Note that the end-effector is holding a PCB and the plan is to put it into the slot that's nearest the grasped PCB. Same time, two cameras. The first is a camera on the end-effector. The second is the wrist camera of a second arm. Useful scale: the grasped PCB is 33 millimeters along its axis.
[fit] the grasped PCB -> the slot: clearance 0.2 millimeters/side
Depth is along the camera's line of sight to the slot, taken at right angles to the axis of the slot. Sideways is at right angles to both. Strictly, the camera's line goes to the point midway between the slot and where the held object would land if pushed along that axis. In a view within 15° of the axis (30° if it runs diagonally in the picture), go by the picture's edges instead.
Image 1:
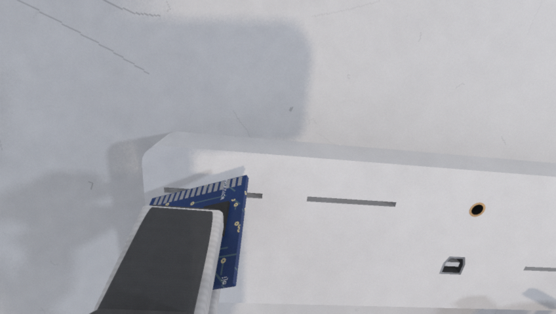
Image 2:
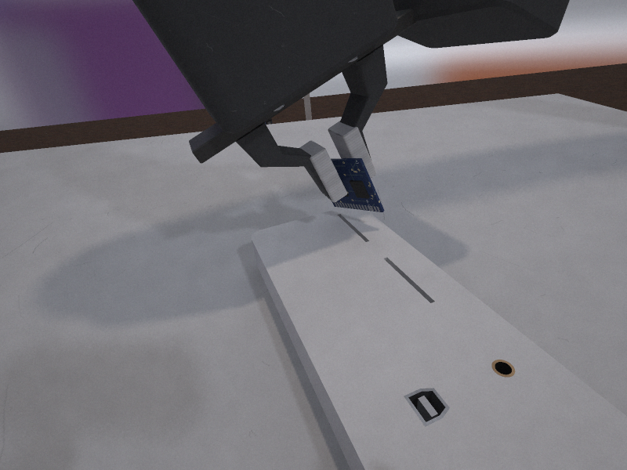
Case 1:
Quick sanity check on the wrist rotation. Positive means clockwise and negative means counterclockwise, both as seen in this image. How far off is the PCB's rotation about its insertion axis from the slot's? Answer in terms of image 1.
-26°
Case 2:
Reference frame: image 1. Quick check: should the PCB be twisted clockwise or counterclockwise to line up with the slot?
clockwise
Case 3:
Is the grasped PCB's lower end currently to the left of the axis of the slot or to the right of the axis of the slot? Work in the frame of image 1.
Left
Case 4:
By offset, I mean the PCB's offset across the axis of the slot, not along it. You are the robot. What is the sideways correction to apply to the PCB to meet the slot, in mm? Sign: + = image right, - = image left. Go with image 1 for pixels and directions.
+5 mm
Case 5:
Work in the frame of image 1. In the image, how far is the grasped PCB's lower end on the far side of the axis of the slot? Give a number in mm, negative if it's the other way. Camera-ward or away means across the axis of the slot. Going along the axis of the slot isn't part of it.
-4
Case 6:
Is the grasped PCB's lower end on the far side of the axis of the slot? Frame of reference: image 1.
No
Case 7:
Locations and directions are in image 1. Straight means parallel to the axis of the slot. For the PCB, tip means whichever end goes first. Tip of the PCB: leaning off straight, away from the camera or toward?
Toward
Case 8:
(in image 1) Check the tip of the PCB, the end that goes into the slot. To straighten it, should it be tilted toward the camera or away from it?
Away from it
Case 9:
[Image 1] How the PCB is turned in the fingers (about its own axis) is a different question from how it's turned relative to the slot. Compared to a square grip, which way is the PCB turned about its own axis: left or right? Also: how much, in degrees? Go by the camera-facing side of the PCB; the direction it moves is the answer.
26° left
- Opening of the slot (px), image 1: (214, 193)
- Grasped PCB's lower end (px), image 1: (198, 188)
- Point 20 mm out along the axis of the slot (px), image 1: (202, 225)
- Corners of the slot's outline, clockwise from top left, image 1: (163, 187), (262, 193), (262, 198), (164, 192)
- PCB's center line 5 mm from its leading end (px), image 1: (195, 200)
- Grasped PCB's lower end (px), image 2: (358, 208)
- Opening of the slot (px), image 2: (352, 226)
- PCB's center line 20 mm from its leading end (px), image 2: (343, 179)
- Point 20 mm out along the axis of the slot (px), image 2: (350, 193)
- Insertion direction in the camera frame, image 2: [0.10, 0.85, 0.52]
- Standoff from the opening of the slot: 8 mm
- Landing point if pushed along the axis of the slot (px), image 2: (358, 221)
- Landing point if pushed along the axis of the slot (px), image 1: (203, 177)
